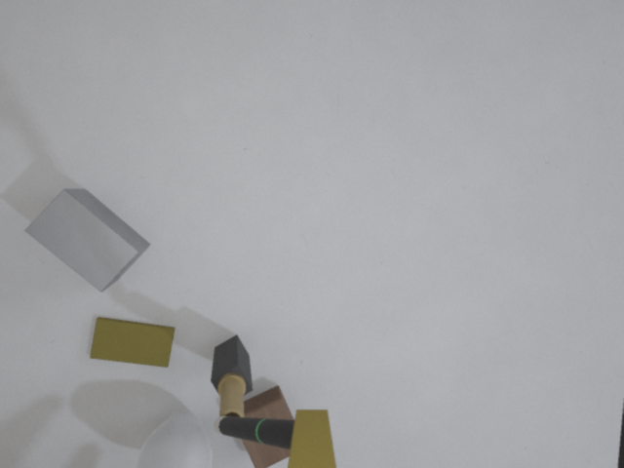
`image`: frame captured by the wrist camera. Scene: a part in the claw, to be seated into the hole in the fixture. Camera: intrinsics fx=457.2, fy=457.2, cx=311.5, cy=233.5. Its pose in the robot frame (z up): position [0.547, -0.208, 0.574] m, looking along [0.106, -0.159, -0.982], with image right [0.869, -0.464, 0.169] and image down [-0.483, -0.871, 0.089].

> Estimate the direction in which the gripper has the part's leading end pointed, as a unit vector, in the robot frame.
[-0.40, -0.25, -0.88]
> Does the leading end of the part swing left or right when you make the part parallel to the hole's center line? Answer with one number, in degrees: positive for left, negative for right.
-12
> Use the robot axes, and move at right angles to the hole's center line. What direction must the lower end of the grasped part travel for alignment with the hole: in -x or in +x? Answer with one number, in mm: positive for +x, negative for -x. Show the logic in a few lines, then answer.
Move right ≈ 5.5 mm, along [0.86, -0.51, 0.00]
Move away from the camera ≈ -0.4 mm, along [-0.51, -0.86, 0.00]
x: 5.5 × 0.86 + -0.4 × -0.51 = 4.9 mm
So: 4.9
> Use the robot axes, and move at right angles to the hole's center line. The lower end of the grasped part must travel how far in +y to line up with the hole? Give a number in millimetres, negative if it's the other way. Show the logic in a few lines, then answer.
Move right ≈ 5.5 mm, along [0.86, -0.51, 0.00]
Move away from the camera ≈ -0.4 mm, along [-0.51, -0.86, 0.00]
y: 5.5 × -0.51 + -0.4 × -0.86 = -2.5 mm
So: -2.5
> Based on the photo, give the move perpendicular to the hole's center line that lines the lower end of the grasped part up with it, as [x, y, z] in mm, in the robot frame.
[4.9, -2.5, 0.0]
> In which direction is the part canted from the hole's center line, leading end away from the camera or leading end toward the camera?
Away
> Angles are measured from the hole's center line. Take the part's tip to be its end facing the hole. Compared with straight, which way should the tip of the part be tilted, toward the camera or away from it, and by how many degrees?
Toward the camera, 25°
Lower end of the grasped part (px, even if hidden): (221, 425)
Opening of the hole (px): (231, 421)
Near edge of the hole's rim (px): (231, 413)
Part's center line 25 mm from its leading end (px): (231, 426)
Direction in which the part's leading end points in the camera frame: [-0.38, 0.33, 0.86]
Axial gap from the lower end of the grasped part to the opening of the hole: 2.9 mm
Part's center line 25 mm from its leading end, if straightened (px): (220, 449)
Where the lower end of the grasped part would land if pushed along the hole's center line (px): (221, 422)
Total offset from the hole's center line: 5.5 mm
